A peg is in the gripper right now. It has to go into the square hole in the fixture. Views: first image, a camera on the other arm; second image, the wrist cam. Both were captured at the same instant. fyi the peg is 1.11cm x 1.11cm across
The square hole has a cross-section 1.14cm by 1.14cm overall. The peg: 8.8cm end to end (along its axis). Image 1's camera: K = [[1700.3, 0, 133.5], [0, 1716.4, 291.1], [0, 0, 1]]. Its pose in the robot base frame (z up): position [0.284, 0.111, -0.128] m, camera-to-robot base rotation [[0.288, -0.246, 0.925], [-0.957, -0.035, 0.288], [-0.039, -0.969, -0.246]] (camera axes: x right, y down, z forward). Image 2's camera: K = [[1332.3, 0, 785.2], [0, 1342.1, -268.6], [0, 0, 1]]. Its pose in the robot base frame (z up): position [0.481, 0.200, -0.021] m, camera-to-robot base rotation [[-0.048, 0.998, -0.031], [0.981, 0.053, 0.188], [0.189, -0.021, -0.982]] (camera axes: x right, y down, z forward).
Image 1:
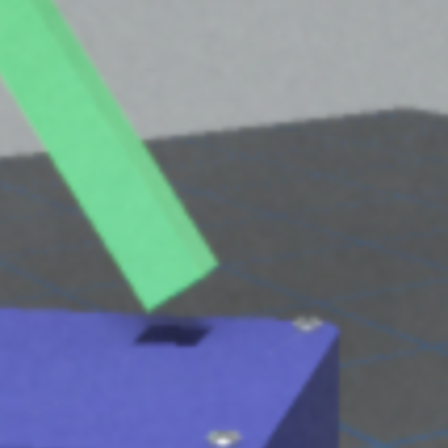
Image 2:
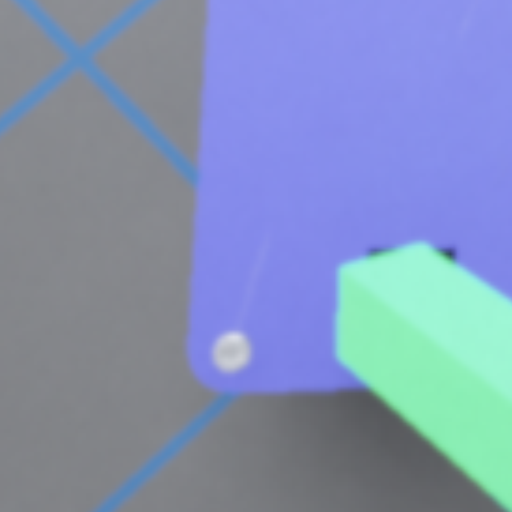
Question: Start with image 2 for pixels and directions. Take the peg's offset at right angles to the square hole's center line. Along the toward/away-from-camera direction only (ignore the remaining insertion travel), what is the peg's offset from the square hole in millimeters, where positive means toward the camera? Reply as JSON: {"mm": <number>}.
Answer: {"mm": 2.1}
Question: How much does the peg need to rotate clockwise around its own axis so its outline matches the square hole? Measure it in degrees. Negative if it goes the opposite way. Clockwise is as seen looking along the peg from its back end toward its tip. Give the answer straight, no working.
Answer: +3
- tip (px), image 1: (184, 289)
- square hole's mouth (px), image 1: (172, 335)
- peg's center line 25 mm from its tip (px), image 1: (104, 161)
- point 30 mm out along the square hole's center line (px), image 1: (166, 159)
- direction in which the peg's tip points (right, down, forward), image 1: [0.53, 0.84, 0.02]
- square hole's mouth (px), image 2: (409, 291)
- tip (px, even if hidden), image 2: (379, 297)
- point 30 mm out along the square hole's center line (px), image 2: (386, 397)
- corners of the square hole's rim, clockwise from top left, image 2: (367, 249), (456, 247), (451, 334), (362, 337)
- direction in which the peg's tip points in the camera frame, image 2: [-0.68, -0.05, 0.73]
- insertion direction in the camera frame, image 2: [-0.19, 0.02, 0.98]
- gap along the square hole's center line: 0.0089 m
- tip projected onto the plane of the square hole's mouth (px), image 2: (386, 271)
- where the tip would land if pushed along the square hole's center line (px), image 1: (186, 340)
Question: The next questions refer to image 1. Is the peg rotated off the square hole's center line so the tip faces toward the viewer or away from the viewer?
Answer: toward
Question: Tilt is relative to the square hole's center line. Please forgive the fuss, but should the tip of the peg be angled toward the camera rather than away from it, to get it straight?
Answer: No
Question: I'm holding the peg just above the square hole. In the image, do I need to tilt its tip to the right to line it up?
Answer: No
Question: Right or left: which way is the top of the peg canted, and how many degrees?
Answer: Left, 30 degrees
